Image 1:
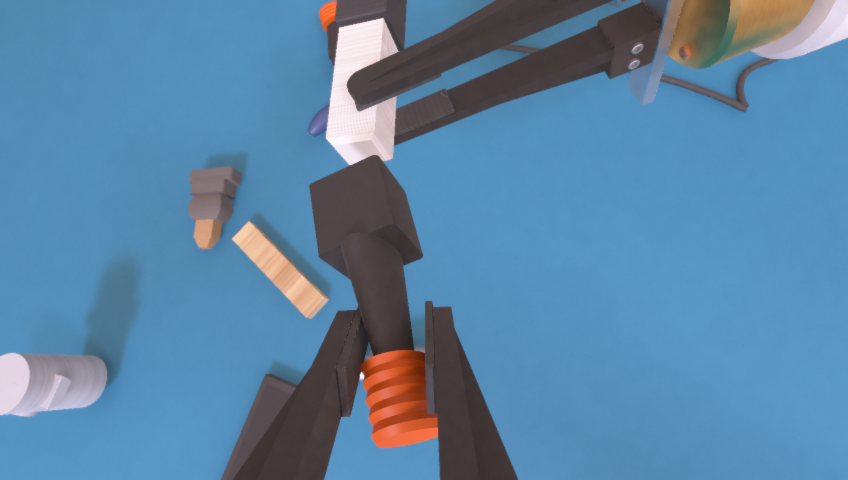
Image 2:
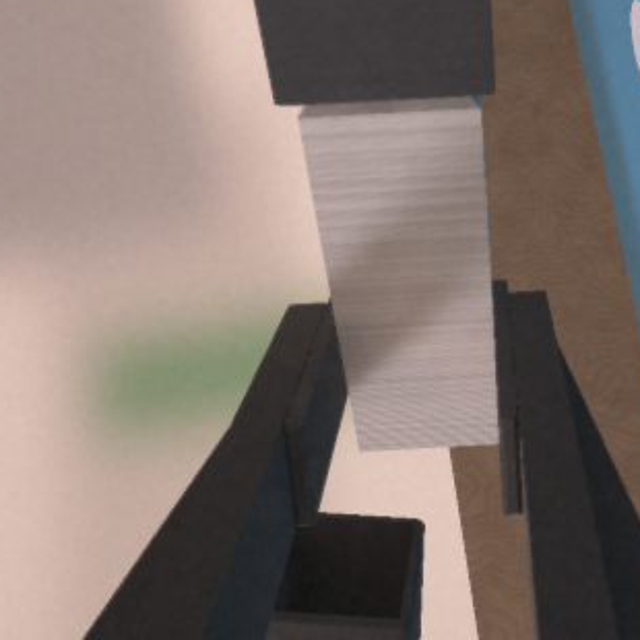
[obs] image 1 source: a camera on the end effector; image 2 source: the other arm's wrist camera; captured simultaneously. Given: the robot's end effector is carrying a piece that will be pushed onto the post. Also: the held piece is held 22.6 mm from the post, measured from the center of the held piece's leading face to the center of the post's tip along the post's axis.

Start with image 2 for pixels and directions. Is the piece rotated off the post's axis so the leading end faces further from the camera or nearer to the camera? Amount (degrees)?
16° further
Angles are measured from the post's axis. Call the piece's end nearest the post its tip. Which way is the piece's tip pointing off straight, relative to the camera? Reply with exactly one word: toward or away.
away
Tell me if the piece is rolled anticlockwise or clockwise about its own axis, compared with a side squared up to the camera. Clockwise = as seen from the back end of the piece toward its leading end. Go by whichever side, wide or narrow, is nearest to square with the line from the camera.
anticlockwise
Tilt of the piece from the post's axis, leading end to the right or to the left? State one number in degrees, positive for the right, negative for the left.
10
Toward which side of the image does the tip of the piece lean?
Right
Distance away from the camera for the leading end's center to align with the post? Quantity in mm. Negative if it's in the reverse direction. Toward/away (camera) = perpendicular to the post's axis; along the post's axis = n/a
5.1
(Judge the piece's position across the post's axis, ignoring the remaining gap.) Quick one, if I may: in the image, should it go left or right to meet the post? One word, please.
right
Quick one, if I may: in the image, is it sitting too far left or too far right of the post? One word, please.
left
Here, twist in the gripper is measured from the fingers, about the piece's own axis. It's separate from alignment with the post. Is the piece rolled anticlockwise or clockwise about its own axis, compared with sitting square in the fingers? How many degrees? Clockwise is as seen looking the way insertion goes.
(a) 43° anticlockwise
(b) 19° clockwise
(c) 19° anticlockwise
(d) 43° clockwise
c
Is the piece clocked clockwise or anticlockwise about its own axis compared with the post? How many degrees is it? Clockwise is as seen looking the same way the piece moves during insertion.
3° anticlockwise
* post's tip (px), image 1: [360, 153]
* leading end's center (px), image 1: [359, 189]
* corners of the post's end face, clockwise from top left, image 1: [333, 145], [370, 139], [385, 160], [350, 165]
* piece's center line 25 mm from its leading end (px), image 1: [374, 259]
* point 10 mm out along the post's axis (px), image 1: [357, 178]
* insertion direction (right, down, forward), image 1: [0.03, -0.94, 0.35]
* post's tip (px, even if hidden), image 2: [432, 403]
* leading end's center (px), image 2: [340, 563]
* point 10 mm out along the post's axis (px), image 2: [438, 451]
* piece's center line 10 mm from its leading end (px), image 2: [339, 622]
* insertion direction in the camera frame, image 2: [-0.05, -0.85, -0.53]
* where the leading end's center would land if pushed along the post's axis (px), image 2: [316, 459]
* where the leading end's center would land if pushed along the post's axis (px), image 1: [365, 126]
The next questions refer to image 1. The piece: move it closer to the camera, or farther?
Farther
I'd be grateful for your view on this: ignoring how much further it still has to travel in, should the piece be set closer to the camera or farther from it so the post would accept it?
farther
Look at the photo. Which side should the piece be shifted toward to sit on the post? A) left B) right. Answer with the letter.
A
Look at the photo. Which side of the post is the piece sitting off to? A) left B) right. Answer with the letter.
B
